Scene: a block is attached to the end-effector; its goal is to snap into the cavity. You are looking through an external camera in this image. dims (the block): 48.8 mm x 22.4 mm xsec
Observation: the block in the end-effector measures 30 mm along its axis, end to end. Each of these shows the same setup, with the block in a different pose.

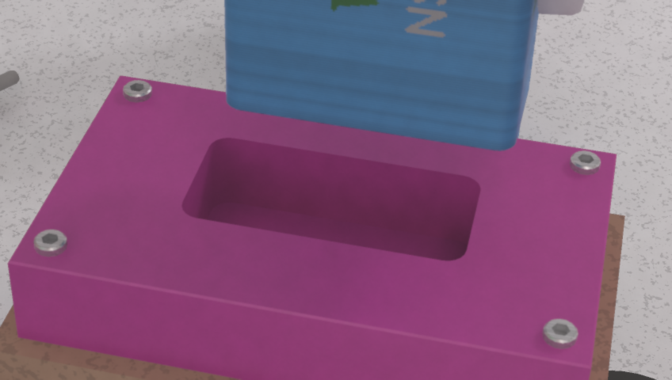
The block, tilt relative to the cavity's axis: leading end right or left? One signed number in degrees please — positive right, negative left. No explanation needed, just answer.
+0.4
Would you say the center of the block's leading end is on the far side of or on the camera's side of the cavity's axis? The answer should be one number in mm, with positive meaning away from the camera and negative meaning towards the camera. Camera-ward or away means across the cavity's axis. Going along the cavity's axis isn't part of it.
+4
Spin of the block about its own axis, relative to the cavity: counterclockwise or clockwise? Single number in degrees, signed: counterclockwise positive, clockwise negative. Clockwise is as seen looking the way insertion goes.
-0.8

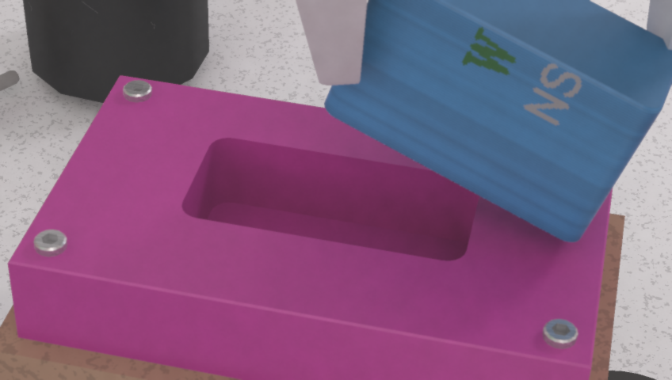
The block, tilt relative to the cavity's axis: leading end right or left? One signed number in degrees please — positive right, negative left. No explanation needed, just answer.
-17.0
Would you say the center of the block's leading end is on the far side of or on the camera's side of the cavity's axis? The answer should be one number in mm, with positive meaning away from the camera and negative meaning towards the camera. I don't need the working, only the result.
+4
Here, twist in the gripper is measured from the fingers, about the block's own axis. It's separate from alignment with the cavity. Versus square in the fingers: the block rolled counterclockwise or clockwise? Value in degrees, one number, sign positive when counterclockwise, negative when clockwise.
-31.3
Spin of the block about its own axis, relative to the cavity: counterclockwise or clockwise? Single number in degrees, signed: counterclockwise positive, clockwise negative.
-9.3

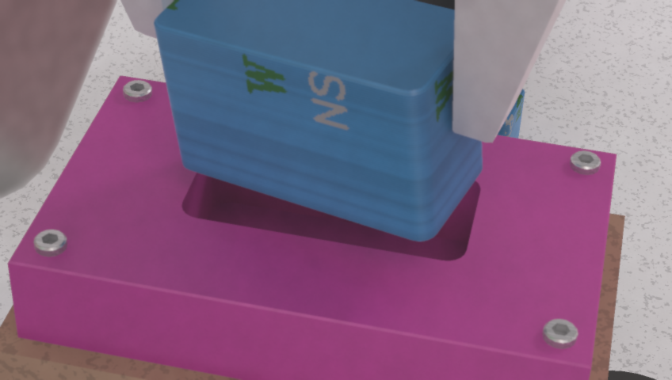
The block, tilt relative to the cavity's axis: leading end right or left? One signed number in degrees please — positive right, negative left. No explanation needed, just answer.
+7.0
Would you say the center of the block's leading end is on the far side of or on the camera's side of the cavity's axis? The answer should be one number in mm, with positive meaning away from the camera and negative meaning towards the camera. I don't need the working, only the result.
-3
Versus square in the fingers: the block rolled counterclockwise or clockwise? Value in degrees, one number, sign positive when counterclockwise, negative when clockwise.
-4.3
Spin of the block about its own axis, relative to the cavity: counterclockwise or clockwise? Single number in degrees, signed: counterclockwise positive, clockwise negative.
-17.0

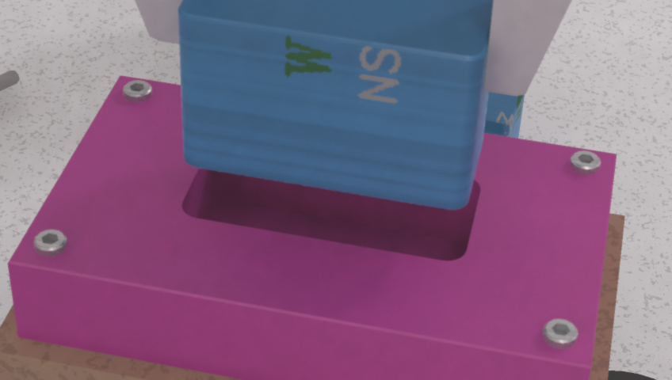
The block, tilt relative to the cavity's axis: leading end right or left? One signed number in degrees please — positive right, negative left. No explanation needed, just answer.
0.0
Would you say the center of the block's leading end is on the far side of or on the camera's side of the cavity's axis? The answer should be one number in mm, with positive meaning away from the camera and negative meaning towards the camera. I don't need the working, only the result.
0
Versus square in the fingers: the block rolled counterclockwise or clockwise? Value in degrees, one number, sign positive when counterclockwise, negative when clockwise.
0.0
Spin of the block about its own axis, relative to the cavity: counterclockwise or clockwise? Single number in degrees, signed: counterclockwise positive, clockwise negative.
0.0

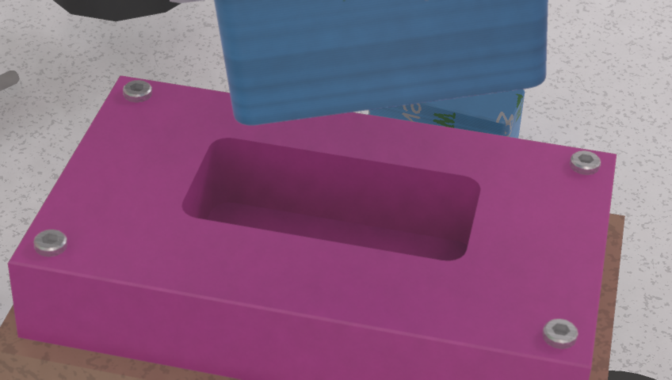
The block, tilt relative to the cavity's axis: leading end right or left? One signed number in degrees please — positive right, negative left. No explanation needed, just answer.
+6.3
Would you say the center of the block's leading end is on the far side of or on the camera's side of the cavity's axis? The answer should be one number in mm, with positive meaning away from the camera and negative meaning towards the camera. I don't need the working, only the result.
-6
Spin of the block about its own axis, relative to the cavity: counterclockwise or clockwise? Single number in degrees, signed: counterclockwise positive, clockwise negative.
+18.8

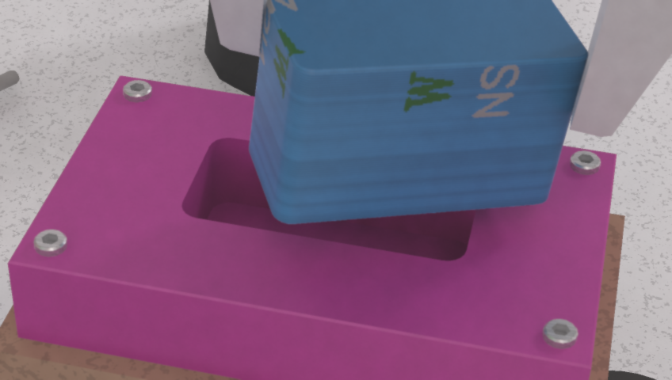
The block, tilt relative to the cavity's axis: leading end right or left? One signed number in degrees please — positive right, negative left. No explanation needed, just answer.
-5.5
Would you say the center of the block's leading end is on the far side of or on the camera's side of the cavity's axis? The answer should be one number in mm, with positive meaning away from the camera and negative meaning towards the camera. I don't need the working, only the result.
-3
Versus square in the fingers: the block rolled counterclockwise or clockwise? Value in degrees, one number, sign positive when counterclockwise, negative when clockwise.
+28.2
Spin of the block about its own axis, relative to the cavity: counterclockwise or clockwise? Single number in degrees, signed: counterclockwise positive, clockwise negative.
+28.2

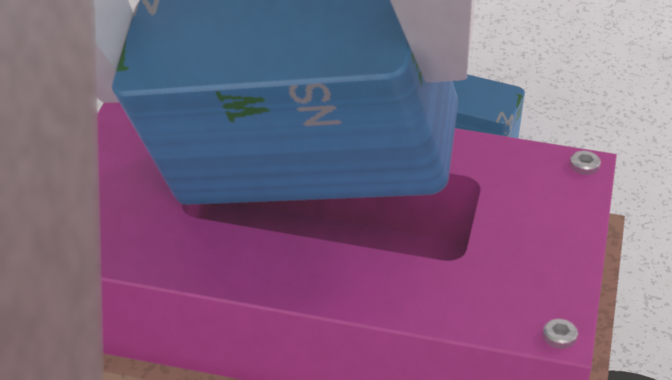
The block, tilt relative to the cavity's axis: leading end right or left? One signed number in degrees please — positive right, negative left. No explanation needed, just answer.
+16.8
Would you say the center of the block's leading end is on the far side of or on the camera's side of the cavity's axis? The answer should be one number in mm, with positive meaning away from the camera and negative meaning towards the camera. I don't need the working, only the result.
+2
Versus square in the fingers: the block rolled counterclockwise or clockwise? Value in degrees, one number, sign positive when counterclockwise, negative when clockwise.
0.0
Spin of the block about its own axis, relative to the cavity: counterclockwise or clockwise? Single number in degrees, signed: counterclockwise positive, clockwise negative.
+2.5

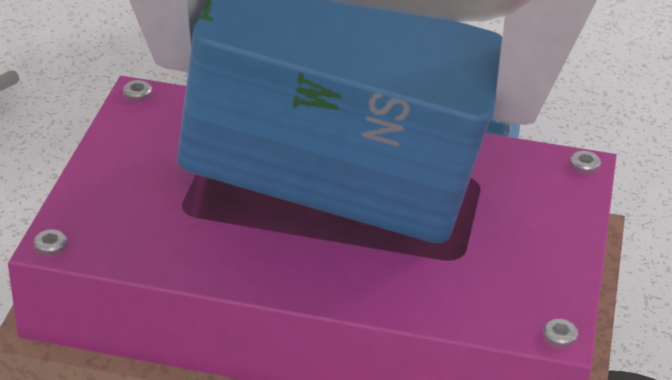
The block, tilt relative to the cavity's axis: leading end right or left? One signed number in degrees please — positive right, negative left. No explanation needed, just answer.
-7.7
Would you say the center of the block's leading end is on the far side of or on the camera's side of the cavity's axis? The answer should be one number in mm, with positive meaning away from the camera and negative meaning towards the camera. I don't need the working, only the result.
+3
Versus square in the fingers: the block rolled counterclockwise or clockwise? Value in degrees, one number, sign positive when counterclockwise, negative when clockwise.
-0.5
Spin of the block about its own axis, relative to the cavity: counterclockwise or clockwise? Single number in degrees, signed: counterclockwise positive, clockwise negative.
0.0
